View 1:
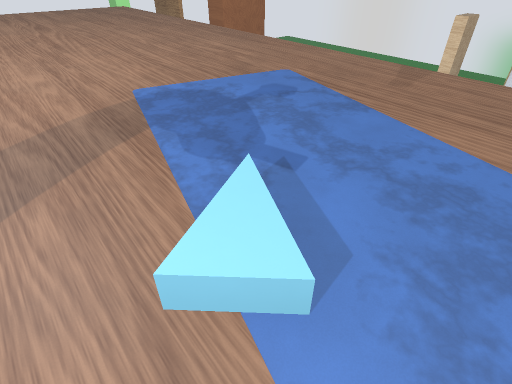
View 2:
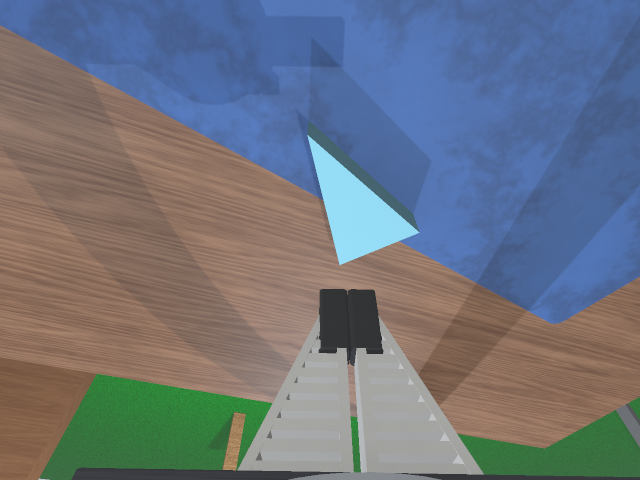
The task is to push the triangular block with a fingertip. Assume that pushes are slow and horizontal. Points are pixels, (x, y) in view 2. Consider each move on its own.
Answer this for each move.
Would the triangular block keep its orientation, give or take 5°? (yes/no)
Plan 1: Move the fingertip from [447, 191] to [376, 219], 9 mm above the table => no
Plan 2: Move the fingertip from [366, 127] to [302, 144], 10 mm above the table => no
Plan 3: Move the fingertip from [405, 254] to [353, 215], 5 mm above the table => no
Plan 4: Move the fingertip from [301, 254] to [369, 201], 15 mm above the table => no
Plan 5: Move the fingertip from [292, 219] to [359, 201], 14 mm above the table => no
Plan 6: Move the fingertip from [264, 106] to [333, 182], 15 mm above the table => no
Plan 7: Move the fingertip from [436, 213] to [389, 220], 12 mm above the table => no
